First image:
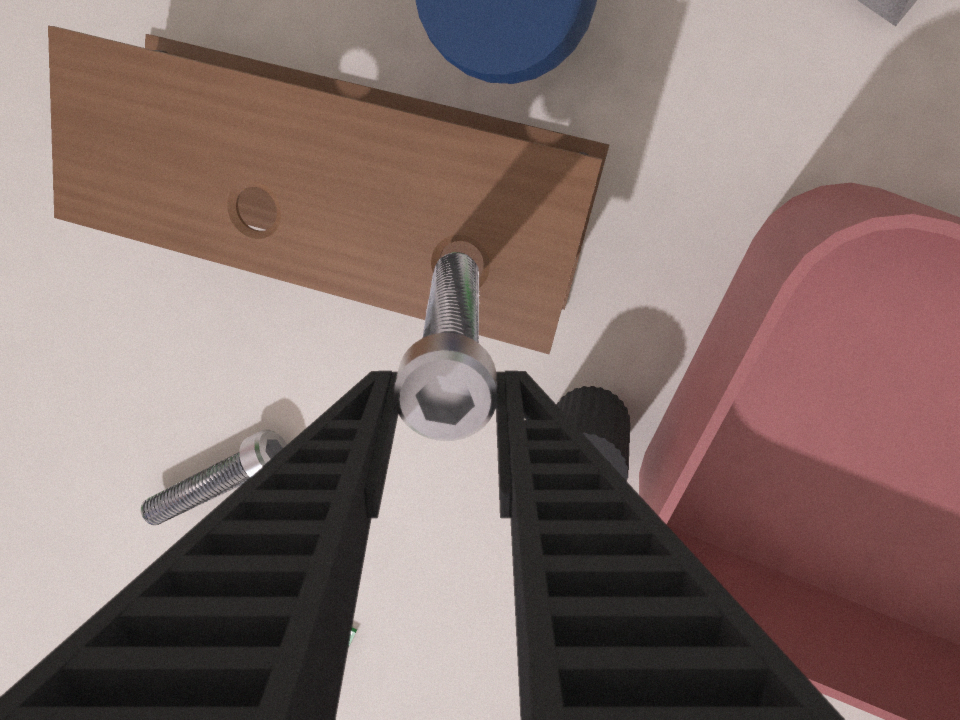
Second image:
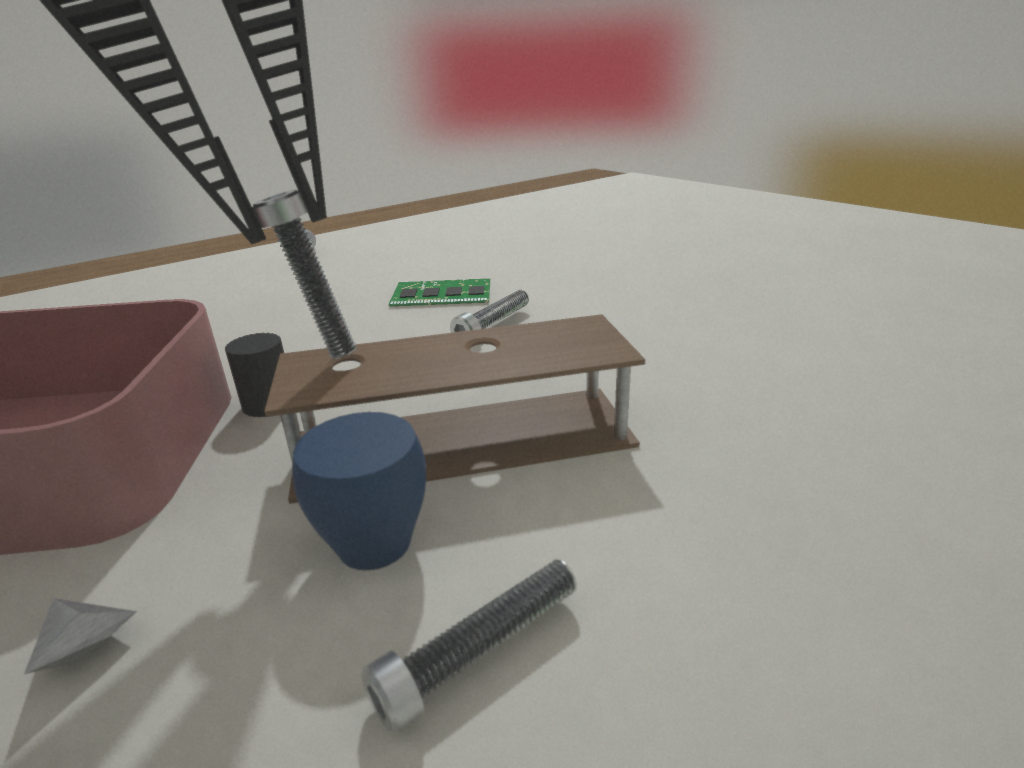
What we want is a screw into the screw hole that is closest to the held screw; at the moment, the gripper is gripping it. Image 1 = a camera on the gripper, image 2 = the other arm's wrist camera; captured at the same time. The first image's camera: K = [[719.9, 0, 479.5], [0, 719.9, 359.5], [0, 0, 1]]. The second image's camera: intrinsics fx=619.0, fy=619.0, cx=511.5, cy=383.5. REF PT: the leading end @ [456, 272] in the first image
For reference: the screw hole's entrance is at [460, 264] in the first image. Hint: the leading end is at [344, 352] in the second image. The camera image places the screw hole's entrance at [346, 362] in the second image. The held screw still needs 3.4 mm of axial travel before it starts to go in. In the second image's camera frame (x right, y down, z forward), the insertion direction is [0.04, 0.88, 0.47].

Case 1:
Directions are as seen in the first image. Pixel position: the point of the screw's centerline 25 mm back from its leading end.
[452, 317]
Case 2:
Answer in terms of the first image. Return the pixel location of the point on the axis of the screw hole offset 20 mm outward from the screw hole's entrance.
[436, 289]
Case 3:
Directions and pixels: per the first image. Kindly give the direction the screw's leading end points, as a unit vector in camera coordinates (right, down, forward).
[0.00, -0.45, 0.90]
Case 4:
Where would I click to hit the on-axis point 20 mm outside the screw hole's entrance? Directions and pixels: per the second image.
[336, 309]
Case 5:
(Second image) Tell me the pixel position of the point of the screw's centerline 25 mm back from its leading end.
[315, 287]
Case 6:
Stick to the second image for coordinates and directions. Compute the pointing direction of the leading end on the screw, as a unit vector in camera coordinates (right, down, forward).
[0.26, 0.85, 0.46]
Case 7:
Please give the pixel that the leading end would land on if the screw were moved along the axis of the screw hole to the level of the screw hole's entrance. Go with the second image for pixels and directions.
[345, 361]
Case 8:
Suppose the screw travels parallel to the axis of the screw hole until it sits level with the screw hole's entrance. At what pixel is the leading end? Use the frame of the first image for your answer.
[460, 268]
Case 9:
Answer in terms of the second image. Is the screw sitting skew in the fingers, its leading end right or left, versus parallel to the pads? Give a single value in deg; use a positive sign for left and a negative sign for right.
0.0
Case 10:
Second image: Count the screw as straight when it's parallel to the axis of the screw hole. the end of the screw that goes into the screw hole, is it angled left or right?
right
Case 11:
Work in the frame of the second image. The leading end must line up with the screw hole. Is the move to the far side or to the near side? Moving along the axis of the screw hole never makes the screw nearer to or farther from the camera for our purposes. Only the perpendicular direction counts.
near side
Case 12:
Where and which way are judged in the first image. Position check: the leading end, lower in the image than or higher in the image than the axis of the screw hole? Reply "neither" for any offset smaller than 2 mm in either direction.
neither
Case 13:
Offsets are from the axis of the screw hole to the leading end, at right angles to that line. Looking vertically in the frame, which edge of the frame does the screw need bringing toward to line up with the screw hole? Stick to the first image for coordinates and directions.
The top edge
